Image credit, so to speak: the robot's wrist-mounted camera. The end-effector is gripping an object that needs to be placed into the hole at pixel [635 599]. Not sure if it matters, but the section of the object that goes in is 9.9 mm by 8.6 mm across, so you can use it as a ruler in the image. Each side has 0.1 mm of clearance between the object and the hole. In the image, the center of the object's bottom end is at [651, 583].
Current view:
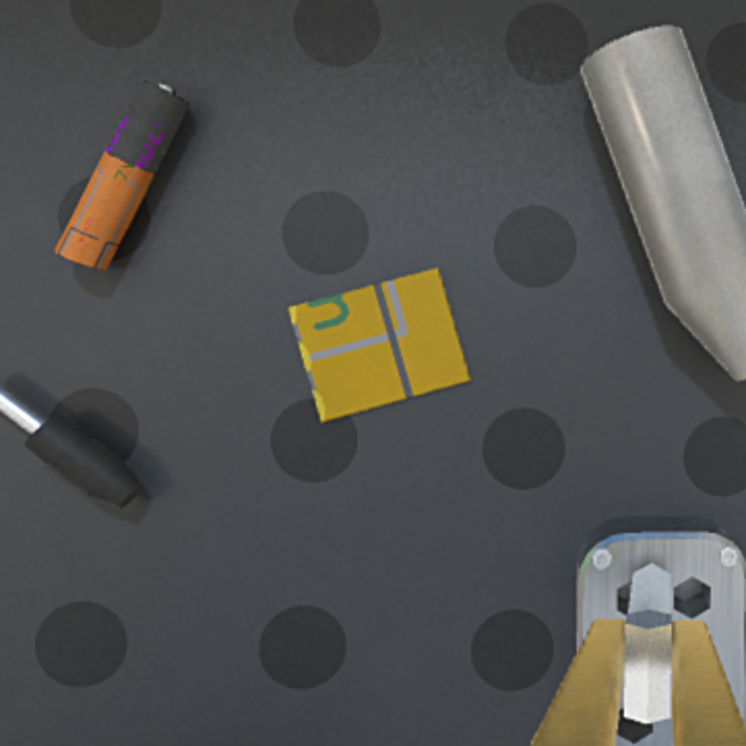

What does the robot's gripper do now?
Tilt the object's back end 7° right and 2° away from the camera, pivoting on its tip. Move the object 4.6 mm left and 3.4 mm away from the camera. Then guide it straight in.
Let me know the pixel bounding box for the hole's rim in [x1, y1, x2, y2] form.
[616, 578, 654, 619]
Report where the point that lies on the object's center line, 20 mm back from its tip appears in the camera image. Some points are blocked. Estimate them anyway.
[650, 615]
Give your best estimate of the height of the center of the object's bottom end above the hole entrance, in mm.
2.6
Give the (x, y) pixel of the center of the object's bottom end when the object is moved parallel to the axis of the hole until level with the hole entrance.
[650, 579]
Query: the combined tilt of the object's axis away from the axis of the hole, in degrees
7
